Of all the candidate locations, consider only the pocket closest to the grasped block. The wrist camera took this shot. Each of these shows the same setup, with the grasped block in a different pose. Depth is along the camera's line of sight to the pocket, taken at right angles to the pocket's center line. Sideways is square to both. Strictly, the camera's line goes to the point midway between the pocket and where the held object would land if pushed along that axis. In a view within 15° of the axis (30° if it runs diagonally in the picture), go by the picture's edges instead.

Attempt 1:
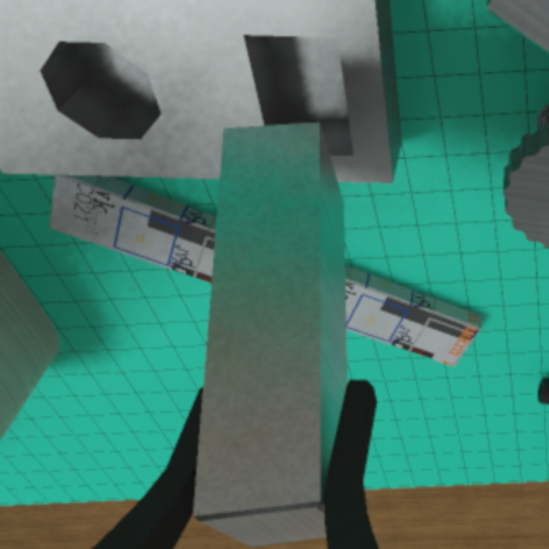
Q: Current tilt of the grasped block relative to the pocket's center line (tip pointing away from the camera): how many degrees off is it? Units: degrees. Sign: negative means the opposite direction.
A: -14.2

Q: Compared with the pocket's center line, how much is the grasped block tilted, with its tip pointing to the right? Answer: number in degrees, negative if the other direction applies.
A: -16.4

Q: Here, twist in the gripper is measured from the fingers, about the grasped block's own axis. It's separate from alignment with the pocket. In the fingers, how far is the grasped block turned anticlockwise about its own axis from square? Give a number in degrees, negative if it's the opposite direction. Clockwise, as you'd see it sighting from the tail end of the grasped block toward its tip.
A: -3.1

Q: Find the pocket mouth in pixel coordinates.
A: [301, 99]

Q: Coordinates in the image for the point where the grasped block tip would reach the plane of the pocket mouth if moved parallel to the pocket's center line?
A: [307, 122]

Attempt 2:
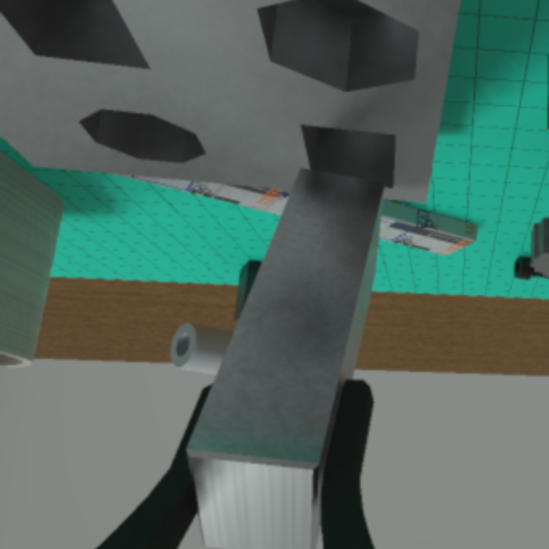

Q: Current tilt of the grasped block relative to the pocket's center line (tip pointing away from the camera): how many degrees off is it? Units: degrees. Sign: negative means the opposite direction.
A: 31.9

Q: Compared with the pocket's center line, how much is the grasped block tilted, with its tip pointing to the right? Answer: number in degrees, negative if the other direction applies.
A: 6.6

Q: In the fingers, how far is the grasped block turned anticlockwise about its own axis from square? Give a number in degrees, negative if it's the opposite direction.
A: -12.9

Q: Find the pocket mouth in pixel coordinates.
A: [351, 159]

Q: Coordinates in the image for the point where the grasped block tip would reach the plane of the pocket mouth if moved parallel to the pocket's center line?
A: [345, 168]

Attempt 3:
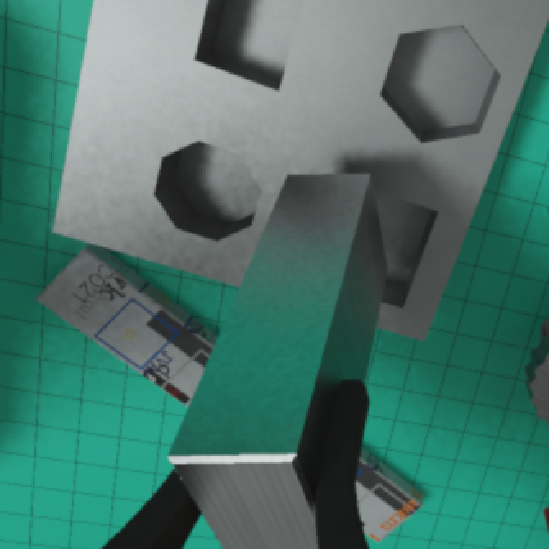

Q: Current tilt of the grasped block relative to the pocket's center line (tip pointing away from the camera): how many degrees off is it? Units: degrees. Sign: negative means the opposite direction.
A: -20.5

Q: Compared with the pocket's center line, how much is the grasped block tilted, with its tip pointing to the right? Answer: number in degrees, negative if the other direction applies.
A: 0.5

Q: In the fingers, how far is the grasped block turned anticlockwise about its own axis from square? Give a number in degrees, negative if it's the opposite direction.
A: 0.0

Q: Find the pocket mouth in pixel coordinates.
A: [383, 249]

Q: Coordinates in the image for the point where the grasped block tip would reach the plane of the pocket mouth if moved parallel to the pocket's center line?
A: [347, 205]

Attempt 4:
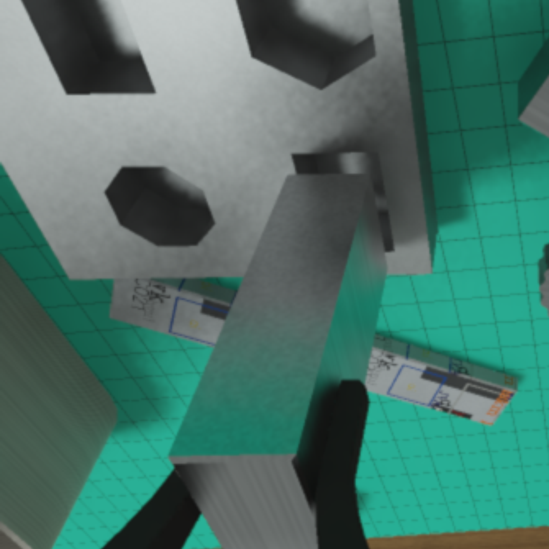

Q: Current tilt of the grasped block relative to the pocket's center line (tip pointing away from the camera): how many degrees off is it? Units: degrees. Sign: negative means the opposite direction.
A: 0.0

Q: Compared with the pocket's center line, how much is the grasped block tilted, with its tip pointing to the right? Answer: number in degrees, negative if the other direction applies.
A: 0.0

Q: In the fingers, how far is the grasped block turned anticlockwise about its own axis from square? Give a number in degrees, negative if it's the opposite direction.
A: 0.0

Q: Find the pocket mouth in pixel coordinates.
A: [345, 205]

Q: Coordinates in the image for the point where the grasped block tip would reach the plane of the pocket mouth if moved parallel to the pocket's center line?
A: [345, 205]
